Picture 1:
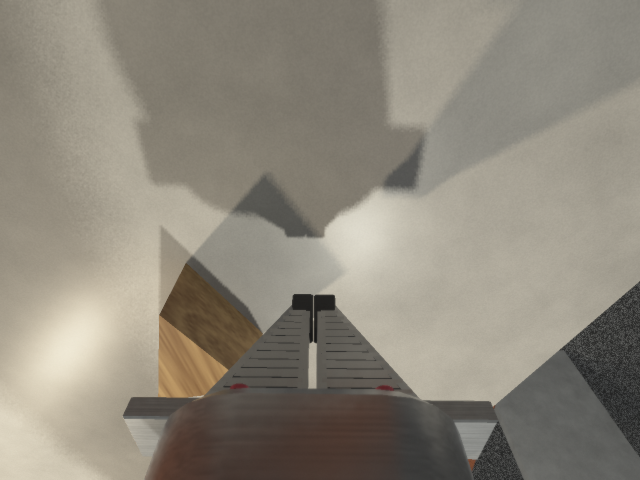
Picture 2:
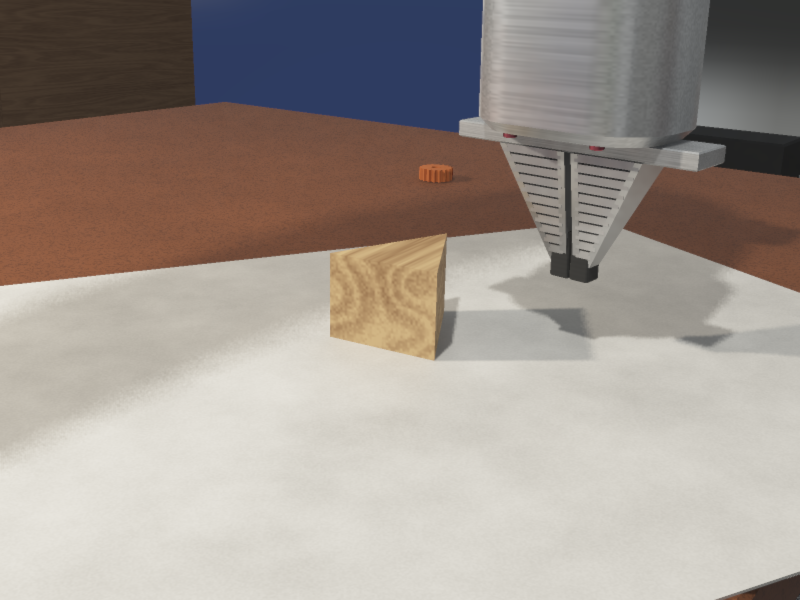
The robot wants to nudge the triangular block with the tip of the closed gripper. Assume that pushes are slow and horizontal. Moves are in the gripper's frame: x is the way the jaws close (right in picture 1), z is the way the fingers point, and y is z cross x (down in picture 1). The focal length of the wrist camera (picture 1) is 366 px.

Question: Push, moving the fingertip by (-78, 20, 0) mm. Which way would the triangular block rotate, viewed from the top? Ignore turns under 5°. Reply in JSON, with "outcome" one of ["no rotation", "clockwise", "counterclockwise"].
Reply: {"outcome": "counterclockwise"}
